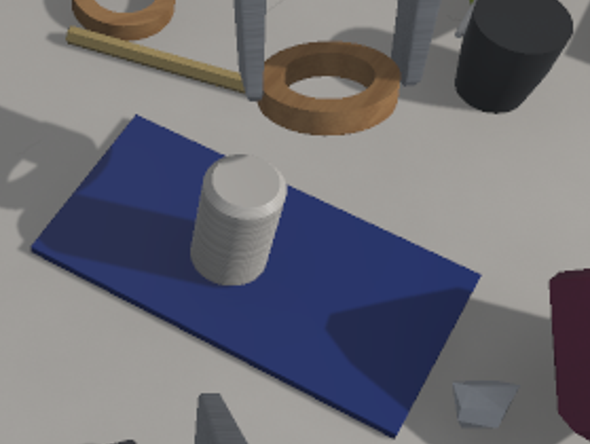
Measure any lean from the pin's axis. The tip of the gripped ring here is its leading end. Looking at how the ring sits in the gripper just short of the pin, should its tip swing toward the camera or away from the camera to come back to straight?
Its tip should swing 13° away from the camera.
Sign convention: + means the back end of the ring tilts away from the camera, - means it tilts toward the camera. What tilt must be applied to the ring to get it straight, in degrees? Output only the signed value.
-13
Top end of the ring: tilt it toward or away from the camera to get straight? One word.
toward
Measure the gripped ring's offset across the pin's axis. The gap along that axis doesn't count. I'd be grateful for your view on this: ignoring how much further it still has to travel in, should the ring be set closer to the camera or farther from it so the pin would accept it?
closer
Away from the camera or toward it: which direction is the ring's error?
Away from the camera.
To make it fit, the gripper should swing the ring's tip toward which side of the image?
Left
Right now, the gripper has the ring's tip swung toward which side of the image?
Right
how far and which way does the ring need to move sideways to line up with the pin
14 mm left
